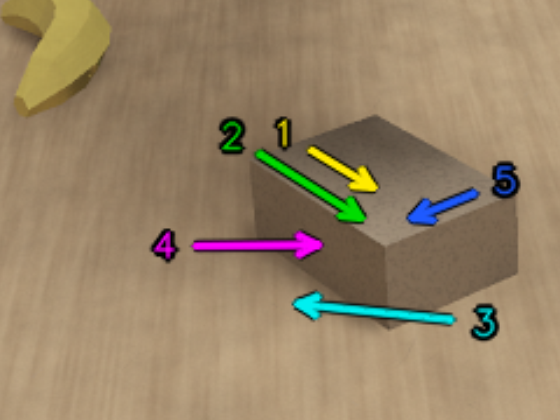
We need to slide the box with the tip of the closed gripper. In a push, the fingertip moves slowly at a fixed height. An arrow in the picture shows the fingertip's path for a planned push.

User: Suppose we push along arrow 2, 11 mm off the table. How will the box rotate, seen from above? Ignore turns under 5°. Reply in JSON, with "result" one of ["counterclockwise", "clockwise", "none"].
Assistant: {"result": "none"}
